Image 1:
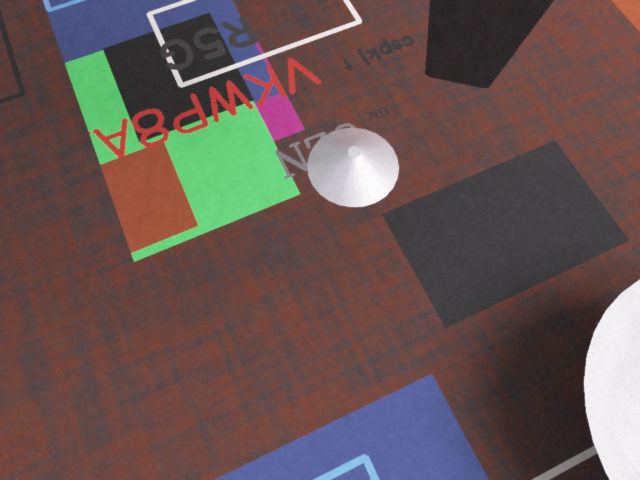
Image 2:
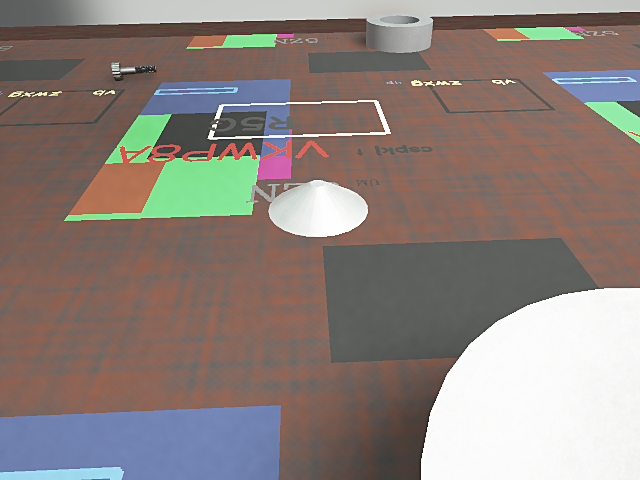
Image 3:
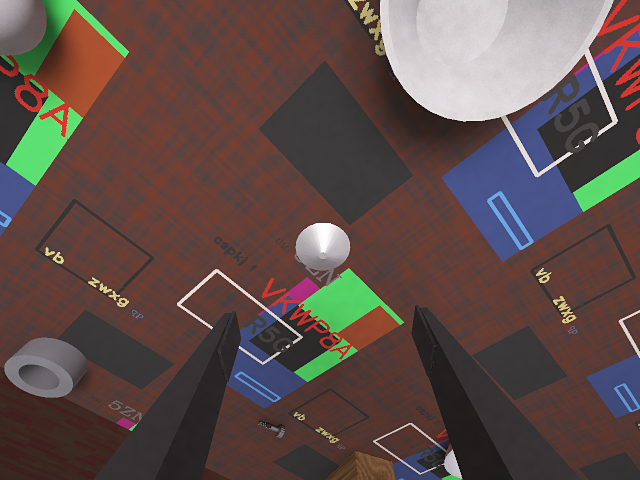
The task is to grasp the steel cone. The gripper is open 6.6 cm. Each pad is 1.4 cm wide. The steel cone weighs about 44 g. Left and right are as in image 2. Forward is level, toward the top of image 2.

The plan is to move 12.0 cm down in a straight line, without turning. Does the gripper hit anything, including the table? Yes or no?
Yes
